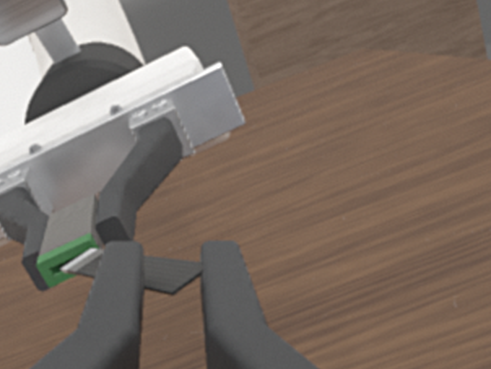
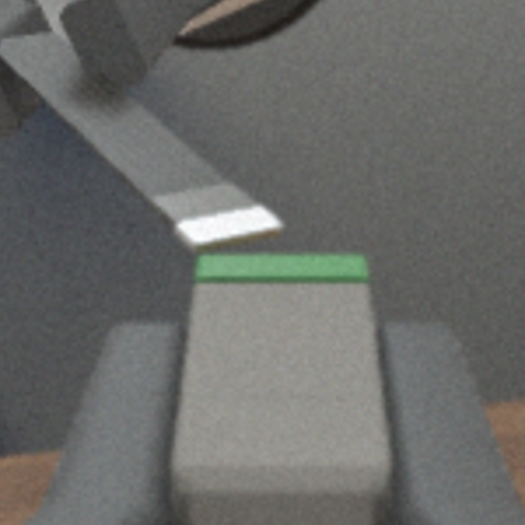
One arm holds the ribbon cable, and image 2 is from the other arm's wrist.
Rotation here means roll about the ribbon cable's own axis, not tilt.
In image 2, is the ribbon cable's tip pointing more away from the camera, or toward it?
Toward
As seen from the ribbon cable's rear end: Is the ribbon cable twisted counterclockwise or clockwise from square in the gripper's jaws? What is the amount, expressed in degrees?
30.5° counterclockwise
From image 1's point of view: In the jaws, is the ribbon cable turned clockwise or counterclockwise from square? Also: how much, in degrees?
30.5° counterclockwise
